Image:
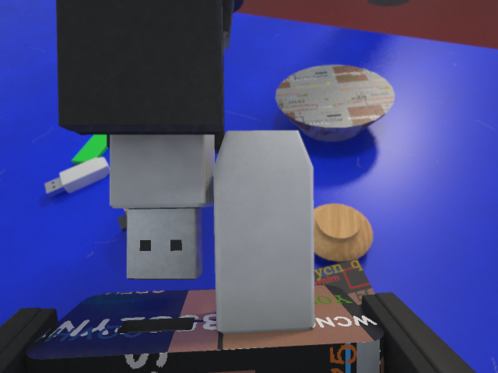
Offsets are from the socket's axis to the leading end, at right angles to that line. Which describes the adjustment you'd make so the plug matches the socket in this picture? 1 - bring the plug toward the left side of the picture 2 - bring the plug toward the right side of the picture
1

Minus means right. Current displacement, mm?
-1.5 mm

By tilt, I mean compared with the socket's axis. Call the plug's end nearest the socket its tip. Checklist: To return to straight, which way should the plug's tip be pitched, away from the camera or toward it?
The tip should be pitched 5° away from the camera.

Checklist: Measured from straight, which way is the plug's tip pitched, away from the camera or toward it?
The tip is pitched 5° toward the camera.

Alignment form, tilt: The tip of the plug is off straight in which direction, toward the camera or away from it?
The tip is off straight by 5° toward the camera.
